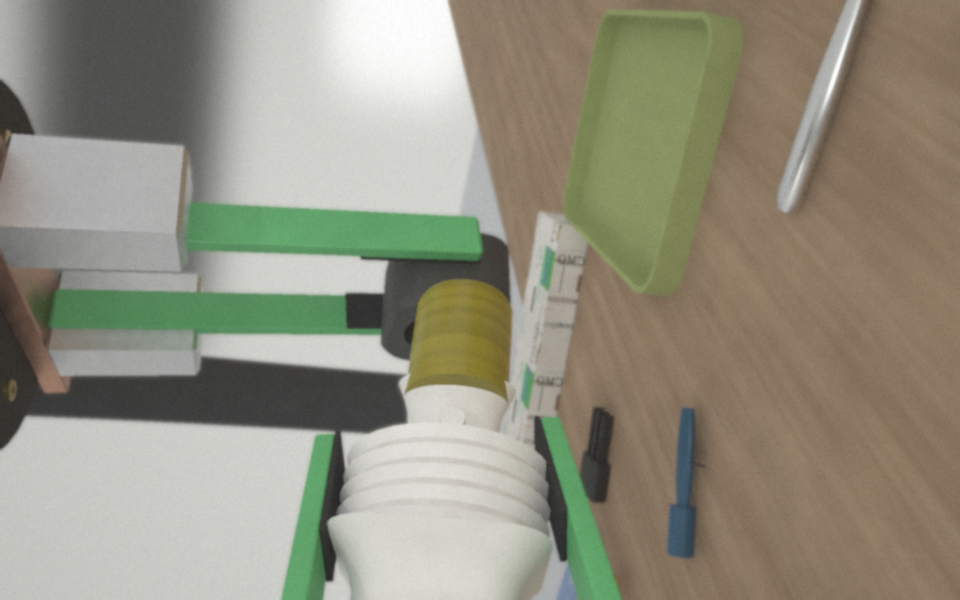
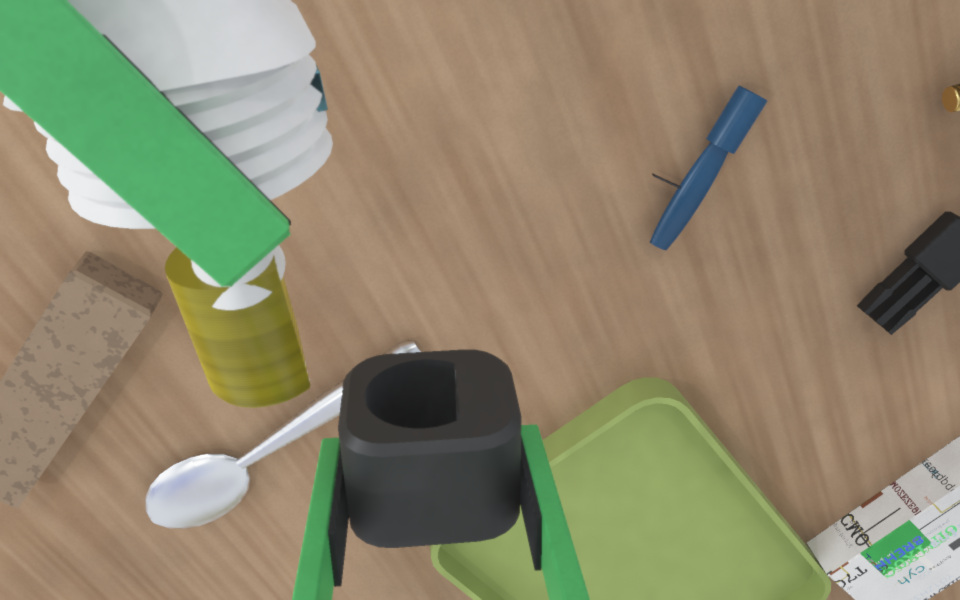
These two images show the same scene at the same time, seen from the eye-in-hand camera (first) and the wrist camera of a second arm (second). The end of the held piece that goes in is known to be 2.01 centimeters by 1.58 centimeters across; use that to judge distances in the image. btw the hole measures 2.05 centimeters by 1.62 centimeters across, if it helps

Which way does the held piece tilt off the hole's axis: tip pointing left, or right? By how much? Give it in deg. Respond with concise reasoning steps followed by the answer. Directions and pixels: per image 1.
Tip at (465, 308)
50 mm back along its center line: (442, 538)
If it were straight, that would be at (465, 549)
The difference has a component of 23.4 px left
At about 5.75 px/mm, that's 23.4 / 5.75 = 4.1 mm
Its back end leans asin(4.1 / 50) = 5° that way, so its tip points right
Answer: Right, 5°
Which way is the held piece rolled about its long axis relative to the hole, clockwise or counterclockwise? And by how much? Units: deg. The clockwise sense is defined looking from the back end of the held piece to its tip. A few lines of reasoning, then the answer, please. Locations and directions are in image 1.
Across its tip, its midline runs from (421, 305) to (510, 311)
Matched to the hole, that would run from (421, 299) to (508, 317)
So it's rolled about 12° counterclockwise
Answer: Counterclockwise, 12°
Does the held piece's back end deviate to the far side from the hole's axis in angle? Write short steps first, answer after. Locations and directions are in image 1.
If it were straight, the held piece would be seen about 58° from end-on
It's seen about 52° from end-on
Its back end leans 58 - 52 = 6° to the near side, so its tip points to the far side
Answer: No
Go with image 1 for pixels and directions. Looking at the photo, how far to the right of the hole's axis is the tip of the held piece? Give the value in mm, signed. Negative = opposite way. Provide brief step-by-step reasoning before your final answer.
Tip at (465, 308), hole at (446, 335)
Gap along the axis ≈ 7.3 mm
Pushed straight in, it lands at (465, 279)
Its miss has a component of 19.0 px right
Scale that way ≈ 4.35 px/mm
Offset = 19.0 / 4.35 = 4.4 mm
Answer: +4.4
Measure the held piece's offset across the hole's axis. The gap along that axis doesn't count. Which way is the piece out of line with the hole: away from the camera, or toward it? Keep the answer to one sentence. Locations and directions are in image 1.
It is out of line toward the camera.
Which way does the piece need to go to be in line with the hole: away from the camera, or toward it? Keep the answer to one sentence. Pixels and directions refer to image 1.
It needs to go away from the camera.
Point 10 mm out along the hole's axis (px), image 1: (445, 372)
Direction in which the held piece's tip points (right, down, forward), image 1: [0.07, -0.78, 0.62]
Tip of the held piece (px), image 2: (271, 368)
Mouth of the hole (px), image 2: (423, 391)
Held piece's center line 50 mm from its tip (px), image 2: (176, 75)
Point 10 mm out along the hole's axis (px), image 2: (420, 343)
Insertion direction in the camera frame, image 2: [0.01, 0.88, 0.48]
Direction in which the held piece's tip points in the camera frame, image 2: [0.09, 0.81, 0.57]
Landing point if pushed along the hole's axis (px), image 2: (277, 403)
